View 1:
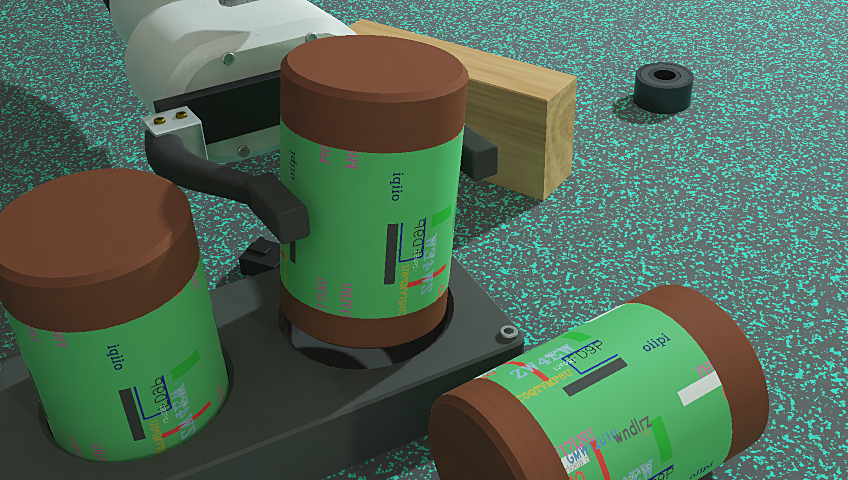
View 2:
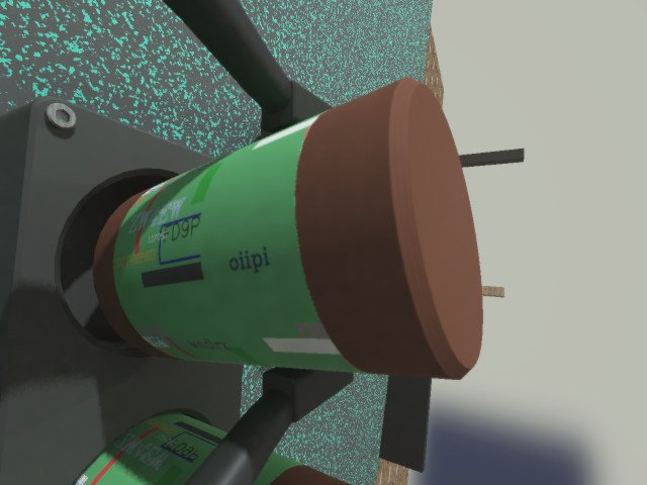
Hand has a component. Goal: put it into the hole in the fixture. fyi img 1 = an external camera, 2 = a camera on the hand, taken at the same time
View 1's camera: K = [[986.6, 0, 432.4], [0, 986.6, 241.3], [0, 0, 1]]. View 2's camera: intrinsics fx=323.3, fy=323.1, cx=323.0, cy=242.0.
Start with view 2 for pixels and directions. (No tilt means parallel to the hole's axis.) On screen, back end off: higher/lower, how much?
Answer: Higher, 9°
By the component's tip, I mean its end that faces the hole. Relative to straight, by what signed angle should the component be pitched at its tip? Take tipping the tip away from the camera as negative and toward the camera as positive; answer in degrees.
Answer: +5°
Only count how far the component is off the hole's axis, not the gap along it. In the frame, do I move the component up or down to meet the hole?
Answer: up
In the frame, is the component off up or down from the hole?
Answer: down
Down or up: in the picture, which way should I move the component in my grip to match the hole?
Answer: up
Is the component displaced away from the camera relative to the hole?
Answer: Yes
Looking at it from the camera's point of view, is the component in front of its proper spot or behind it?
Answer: behind
